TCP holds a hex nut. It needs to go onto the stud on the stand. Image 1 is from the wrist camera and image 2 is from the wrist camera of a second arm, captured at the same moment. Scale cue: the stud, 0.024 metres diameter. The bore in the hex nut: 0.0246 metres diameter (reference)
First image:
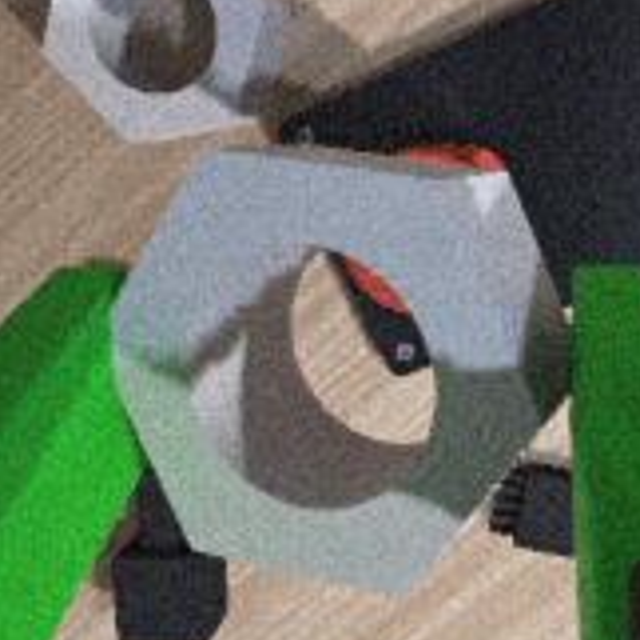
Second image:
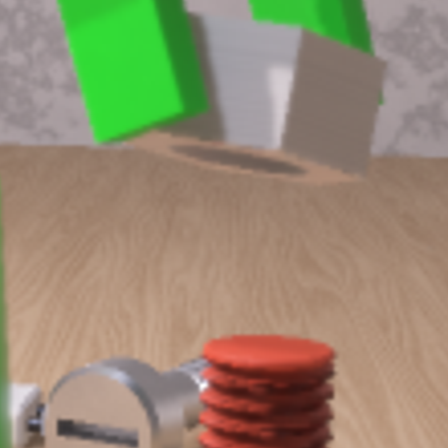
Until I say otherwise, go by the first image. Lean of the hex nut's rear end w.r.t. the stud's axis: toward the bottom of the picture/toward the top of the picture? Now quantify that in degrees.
0.1 deg down

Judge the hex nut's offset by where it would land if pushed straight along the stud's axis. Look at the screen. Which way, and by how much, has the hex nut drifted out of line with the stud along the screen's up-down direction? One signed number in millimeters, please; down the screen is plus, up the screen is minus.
+8 mm

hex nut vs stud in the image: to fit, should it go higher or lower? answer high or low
high

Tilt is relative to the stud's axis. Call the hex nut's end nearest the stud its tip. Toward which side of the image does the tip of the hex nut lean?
Right

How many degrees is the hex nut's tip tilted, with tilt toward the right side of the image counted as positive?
14.1°

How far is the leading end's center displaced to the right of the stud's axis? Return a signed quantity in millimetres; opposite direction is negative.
1
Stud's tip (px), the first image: x=419, y=234
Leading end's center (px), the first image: x=393, y=336
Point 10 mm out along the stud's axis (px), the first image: x=410, y=242
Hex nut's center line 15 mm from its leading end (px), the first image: x=332, y=367
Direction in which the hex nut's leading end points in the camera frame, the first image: [0.24, -0.23, 0.94]
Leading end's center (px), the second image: x=238, y=160
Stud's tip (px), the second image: x=269, y=346
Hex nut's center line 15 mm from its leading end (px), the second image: x=254, y=75
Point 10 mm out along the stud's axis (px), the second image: x=271, y=290
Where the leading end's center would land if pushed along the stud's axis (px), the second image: x=231, y=340
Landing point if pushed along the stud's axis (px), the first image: x=425, y=290

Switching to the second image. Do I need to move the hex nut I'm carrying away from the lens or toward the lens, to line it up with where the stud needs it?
I need to move it toward the lens.

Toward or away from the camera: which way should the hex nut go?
Toward the camera
